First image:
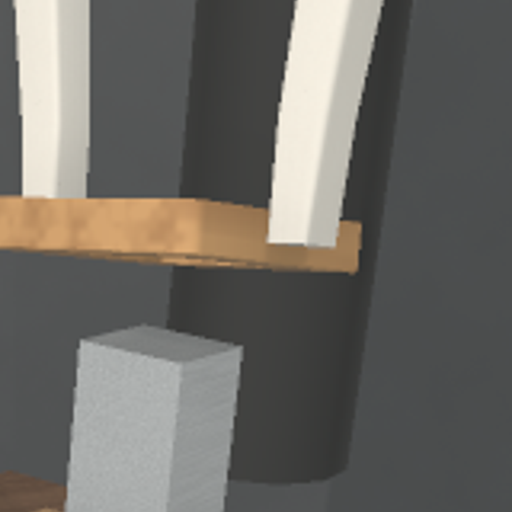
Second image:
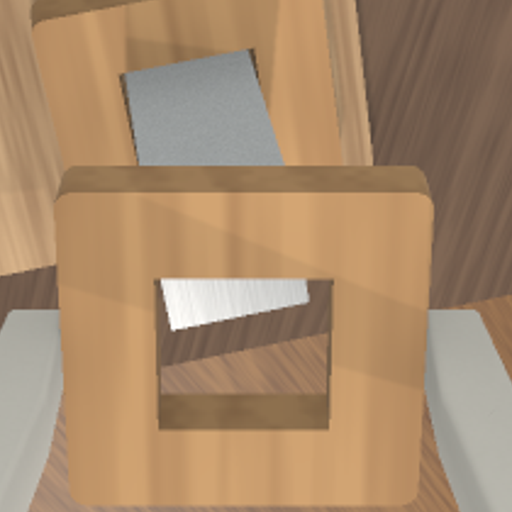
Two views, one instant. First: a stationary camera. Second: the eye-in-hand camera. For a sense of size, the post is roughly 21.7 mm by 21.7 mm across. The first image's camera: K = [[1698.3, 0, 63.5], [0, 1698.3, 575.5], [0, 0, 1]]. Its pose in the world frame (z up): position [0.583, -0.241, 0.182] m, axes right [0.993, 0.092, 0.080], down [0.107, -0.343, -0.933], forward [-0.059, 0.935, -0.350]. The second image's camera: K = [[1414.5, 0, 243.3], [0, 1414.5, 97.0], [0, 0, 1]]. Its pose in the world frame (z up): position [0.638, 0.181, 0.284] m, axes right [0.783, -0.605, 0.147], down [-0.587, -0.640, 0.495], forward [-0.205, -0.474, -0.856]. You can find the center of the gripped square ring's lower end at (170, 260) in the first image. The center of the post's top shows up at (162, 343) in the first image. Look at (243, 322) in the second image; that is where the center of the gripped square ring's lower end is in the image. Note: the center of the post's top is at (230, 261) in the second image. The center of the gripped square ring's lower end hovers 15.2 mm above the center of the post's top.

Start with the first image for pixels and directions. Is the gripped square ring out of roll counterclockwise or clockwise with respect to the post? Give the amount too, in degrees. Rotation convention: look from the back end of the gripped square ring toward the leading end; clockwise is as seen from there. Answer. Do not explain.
9 degrees clockwise
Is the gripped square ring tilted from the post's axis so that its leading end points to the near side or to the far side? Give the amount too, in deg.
12 degrees to the near side
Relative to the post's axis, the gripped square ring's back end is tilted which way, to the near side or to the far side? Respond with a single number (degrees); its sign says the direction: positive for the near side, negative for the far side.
-12
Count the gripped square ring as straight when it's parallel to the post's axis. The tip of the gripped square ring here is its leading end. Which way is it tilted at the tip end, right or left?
right
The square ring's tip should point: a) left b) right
a
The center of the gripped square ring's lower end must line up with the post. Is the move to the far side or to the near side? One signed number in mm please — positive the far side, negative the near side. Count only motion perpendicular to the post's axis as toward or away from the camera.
-0.5
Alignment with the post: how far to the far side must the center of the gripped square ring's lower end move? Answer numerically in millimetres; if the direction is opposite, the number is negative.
-0.5
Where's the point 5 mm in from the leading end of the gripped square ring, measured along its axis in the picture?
(172, 232)
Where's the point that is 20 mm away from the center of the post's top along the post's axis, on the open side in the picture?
(173, 233)
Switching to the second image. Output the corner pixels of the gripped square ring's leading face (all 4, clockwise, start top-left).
(60, 164), (426, 164), (410, 467), (77, 467)
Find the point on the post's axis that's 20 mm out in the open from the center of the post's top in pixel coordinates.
(250, 346)
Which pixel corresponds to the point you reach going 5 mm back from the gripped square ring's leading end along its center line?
(243, 341)
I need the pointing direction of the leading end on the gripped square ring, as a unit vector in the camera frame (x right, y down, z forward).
[0.00, -0.38, 0.93]
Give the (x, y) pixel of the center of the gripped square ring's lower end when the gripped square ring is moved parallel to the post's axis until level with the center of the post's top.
(228, 259)
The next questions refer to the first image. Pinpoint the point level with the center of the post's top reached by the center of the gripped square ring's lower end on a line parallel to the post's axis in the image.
(162, 343)
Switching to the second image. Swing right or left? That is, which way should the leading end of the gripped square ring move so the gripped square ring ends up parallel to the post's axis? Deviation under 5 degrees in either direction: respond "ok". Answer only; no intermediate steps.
Left
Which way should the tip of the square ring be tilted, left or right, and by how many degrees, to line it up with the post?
Left, 7 degrees
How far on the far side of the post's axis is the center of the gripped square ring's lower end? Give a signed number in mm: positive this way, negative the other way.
-0.4
